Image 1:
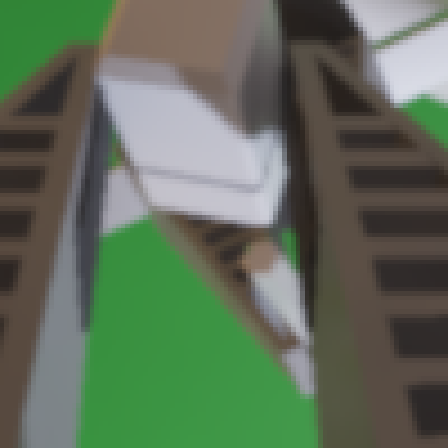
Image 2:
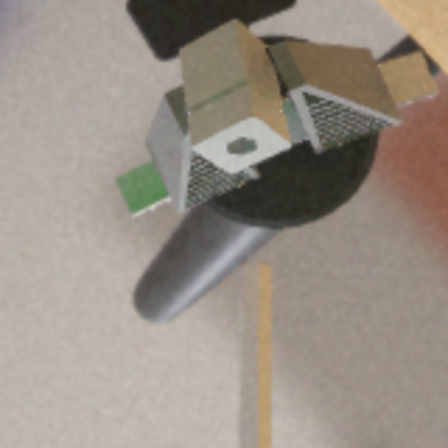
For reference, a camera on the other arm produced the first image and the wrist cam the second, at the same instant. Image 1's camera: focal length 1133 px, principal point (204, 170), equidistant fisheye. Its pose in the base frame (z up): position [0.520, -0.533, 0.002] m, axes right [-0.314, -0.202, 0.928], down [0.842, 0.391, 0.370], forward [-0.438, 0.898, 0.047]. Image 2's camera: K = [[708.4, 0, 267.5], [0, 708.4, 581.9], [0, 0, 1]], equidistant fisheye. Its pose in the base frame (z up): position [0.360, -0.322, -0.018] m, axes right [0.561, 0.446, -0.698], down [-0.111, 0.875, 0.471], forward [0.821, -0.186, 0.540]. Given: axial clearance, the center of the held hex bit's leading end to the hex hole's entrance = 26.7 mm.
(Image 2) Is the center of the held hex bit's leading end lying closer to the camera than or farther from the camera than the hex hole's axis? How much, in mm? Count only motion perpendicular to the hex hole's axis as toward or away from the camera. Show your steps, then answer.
Image 2: tip at (255, 267), hex hole at (242, 146)
Image 1: tip at (261, 257), hex hole at (223, 162)
Let g be the gap along the axis, d the offset away from image 2's camera, and s the offset to the right in image 2
s ≈ -1.1 mm
In image 2 it looks 22.1 mm out along the axis: 0.82 g + 0.57 d = 22.1
In image 1 it looks 13.8 mm out along the axis: 0.5 g + 0.86 d - 0.01 s = 13.8
Solving: g = 26.5 mm, d = 0.6 mm
Answer: Farther, 0.6 mm

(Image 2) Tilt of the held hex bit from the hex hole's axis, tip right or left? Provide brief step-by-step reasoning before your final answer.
Tip at (255, 267)
30 mm back along its center line: (254, 428)
If it were straight, that would be at (280, 427)
The difference has a component of 25.5 px left
At about 6.0 px/mm, that's 25.5 / 6.0 = 4.2 mm
Its rear end leans asin(4.2 / 30) = 8° that way, so its tip points right
Answer: Right
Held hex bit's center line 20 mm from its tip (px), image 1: (293, 300)
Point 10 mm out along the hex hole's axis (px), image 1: (235, 202)
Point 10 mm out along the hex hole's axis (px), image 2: (249, 188)
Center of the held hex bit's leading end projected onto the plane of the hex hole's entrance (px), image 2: (236, 148)
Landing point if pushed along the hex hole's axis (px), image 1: (233, 162)

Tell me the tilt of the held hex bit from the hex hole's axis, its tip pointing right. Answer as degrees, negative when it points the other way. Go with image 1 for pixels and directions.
-8

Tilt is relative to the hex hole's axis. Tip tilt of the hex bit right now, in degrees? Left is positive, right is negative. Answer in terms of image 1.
+8°
